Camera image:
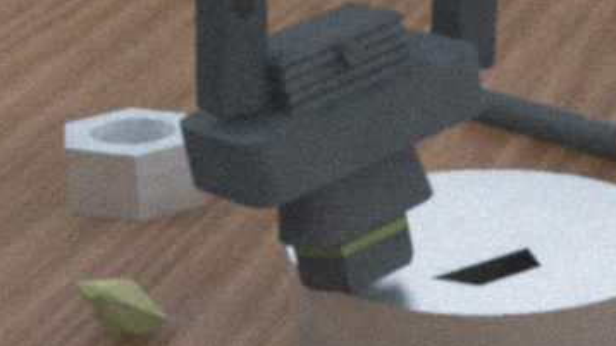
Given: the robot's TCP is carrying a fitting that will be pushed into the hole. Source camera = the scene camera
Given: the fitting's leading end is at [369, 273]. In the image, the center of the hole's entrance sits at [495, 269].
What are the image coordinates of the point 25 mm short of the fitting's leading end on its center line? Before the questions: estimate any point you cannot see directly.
[344, 157]
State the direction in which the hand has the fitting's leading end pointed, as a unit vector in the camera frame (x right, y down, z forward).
[0.16, 0.90, 0.42]
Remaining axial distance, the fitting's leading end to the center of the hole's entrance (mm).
2.1 mm
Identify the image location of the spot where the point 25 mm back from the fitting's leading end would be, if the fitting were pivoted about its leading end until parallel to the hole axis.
[365, 154]
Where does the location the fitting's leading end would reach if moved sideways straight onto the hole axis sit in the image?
[494, 259]
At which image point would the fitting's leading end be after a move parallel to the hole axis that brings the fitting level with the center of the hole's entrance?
[369, 283]
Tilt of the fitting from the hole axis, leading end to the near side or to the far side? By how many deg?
Far side, 2.1°
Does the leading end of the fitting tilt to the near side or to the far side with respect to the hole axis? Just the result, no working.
Far side
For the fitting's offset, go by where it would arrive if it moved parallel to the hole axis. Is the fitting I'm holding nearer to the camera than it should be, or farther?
It's nearer than it should be.
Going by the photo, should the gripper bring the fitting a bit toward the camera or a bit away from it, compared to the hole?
A bit away from the camera, 5.9 mm.
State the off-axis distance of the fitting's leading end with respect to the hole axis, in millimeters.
25.9 mm
